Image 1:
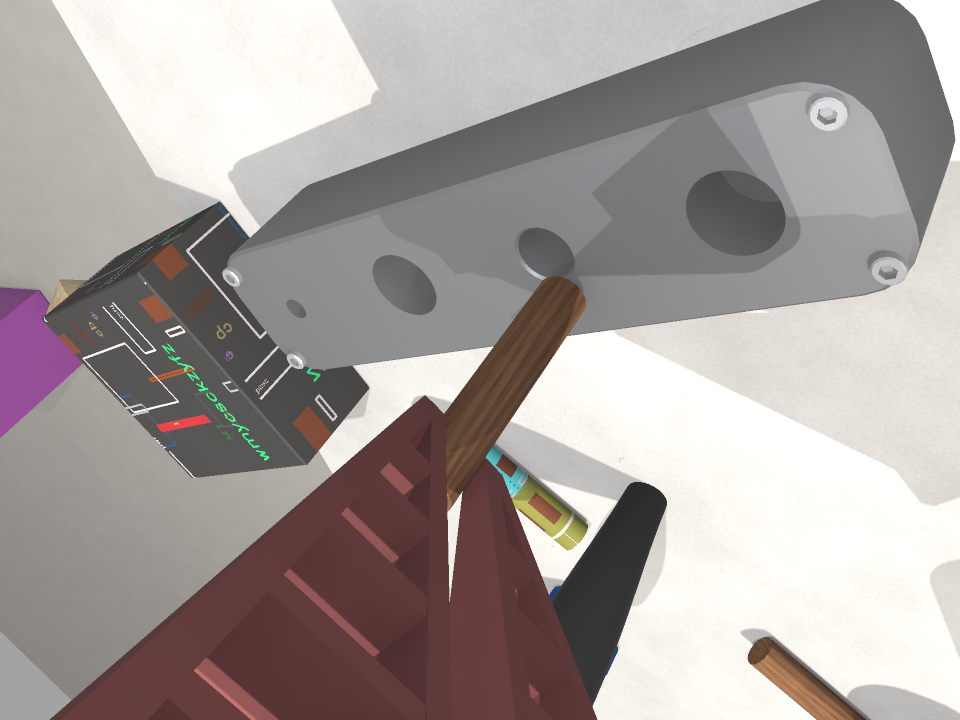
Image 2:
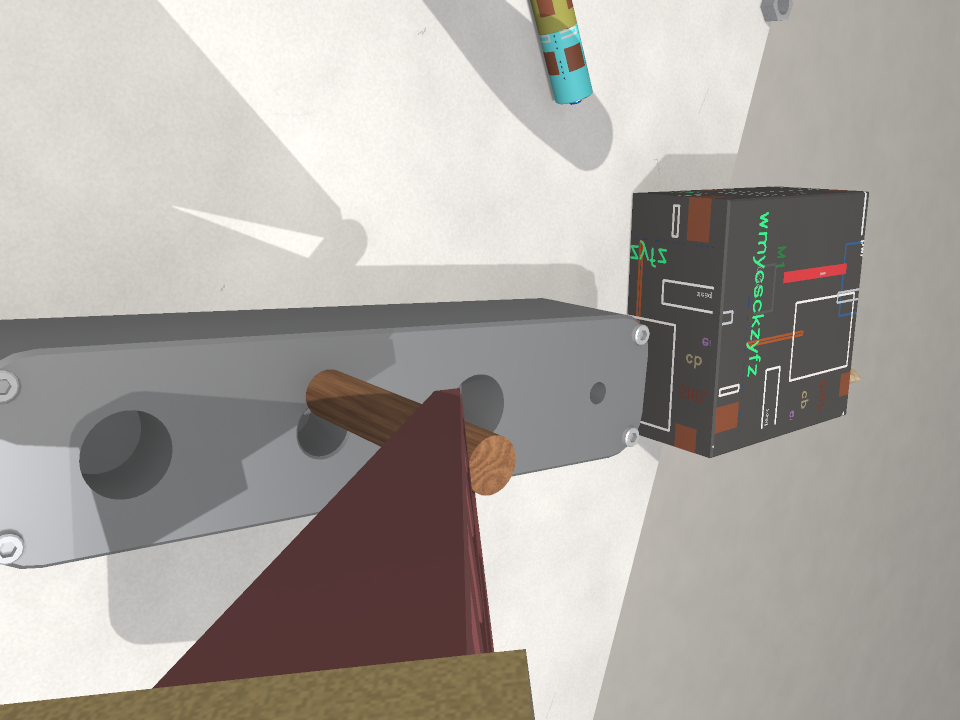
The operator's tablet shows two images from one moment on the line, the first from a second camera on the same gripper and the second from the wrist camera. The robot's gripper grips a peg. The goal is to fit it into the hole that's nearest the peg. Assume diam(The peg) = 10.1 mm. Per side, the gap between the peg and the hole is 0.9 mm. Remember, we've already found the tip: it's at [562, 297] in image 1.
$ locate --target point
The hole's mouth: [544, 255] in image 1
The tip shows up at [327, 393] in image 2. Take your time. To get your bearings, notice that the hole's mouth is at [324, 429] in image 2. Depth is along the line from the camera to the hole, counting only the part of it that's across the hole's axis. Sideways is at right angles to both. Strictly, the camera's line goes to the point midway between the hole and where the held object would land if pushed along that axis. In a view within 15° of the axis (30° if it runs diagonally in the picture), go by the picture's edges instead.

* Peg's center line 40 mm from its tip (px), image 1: [462, 438]
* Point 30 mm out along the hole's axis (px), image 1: [470, 355]
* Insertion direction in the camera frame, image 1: [0.47, -0.65, 0.59]
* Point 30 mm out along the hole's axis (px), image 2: [406, 468]
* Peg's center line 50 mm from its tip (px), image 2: [482, 461]
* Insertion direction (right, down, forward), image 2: [-0.62, -0.19, 0.76]
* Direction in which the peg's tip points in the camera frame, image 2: [-0.62, -0.20, 0.76]
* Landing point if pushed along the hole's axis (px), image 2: [321, 390]
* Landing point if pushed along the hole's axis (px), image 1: [568, 288]
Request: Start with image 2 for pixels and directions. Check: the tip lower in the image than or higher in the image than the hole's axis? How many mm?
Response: Higher, 6.9 mm
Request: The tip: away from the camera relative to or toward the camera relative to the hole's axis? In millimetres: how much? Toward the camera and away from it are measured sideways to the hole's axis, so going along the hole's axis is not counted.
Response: Toward, 4.8 mm
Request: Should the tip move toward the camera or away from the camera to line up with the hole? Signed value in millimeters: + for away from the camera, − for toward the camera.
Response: 4.8
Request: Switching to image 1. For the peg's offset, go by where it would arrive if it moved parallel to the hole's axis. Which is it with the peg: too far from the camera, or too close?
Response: Too far from the camera, 3.6 mm.
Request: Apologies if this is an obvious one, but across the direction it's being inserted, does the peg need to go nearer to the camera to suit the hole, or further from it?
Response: nearer
